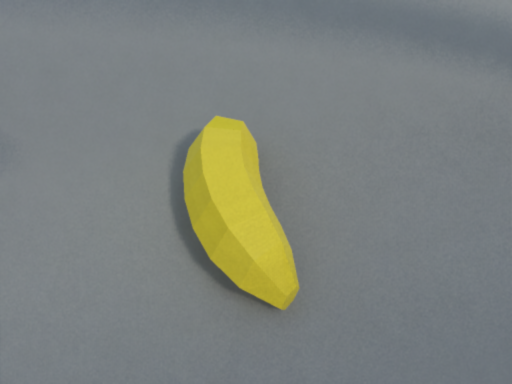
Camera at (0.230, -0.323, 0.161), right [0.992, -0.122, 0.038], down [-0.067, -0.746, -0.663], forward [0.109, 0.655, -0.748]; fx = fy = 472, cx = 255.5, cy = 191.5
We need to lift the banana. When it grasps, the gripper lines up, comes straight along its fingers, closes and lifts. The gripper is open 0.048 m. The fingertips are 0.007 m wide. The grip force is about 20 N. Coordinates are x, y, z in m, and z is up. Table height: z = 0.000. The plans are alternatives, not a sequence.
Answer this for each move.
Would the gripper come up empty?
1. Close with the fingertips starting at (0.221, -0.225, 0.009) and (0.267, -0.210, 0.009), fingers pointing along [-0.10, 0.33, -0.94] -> No.
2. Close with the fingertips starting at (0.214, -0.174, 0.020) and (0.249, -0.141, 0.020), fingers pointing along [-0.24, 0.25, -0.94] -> Yes.
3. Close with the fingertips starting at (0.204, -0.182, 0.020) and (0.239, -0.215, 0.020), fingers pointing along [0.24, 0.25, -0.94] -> Yes.
